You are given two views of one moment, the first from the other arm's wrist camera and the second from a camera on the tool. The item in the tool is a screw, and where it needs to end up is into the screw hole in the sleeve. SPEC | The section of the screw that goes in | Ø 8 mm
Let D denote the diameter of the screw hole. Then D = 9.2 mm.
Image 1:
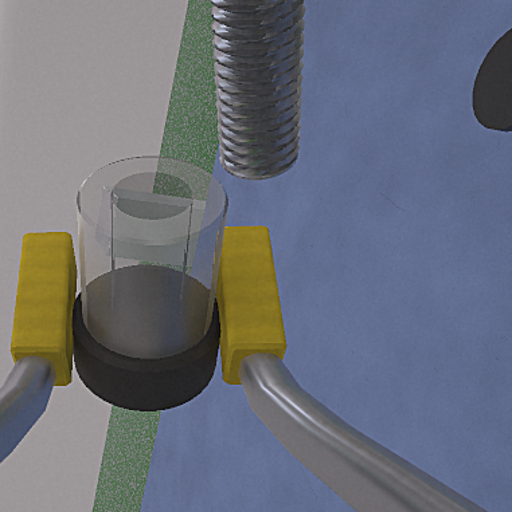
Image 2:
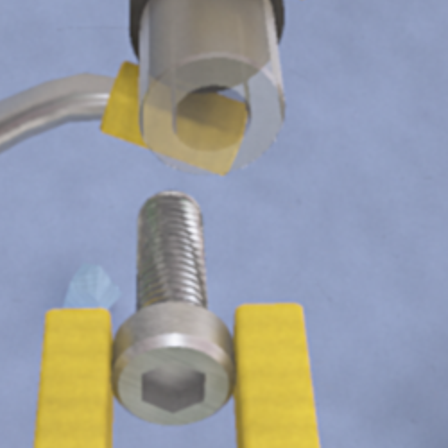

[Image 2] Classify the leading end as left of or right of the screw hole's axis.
Left

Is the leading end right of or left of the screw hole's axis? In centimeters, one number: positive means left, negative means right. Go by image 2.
+0.53

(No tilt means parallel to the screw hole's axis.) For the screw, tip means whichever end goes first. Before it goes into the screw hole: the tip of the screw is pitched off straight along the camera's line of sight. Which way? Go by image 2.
Away from the lens

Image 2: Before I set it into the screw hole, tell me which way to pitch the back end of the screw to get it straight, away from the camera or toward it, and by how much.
Away from the camera by 9.9°

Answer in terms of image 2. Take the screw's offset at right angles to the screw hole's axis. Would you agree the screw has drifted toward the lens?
No

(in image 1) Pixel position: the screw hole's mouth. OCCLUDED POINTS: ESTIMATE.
(152, 194)

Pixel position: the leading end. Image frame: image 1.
(258, 158)

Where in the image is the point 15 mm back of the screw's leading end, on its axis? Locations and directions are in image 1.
(257, 14)

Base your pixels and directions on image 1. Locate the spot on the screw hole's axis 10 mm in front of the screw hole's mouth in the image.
(155, 112)

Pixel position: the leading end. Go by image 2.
(169, 217)

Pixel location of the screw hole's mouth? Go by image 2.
(211, 119)

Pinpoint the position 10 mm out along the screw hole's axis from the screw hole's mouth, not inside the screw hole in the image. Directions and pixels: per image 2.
(214, 177)

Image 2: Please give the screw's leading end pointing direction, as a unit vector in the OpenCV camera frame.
[0.05, -0.71, 0.70]

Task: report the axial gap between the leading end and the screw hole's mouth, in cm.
0.56 cm

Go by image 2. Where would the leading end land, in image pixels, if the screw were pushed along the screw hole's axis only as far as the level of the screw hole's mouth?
(169, 186)

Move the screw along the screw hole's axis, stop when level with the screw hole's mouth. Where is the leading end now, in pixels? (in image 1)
(250, 203)

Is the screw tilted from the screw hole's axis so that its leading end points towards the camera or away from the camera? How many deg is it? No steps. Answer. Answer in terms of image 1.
Away, 4.3°

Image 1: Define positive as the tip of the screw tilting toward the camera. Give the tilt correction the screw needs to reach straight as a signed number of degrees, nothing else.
4.3
